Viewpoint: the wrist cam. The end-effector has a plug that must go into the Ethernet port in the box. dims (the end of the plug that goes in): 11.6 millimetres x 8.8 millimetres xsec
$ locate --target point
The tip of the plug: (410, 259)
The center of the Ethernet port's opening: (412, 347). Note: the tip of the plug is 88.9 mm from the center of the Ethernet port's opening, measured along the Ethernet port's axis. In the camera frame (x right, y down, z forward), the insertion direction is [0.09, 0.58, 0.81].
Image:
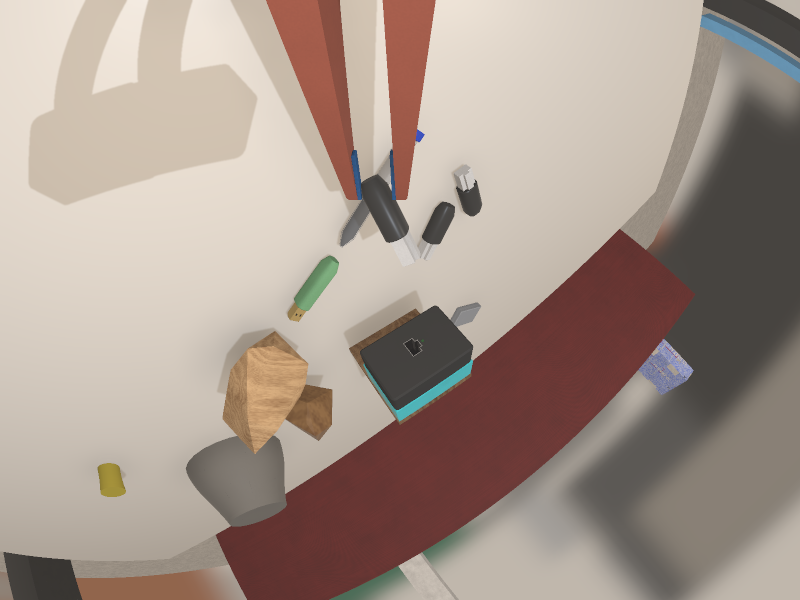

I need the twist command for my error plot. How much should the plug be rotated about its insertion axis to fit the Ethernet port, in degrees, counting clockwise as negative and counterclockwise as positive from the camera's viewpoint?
36°
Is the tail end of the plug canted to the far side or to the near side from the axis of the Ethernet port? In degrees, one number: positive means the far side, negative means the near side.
24
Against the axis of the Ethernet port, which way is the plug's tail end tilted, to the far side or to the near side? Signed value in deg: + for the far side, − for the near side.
24
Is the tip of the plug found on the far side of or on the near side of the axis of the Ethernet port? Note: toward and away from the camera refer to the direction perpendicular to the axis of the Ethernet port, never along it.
far side
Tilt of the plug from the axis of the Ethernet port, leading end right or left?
right
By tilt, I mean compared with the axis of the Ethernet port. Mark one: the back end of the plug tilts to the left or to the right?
left
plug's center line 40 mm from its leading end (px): (375, 190)
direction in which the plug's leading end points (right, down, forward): [0.43, 0.78, 0.46]
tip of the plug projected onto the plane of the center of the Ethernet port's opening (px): (418, 342)
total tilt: 30°
